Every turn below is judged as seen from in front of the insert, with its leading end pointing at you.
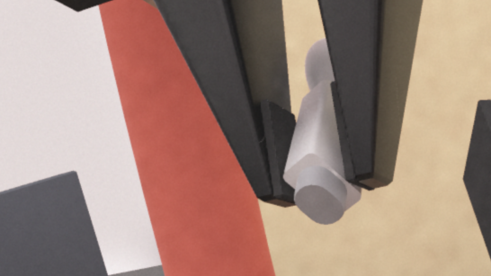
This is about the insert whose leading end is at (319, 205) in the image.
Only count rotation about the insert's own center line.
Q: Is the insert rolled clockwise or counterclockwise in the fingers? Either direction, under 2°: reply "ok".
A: Counterclockwise
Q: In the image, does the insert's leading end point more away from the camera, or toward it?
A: Toward
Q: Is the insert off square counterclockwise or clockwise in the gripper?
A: Counterclockwise
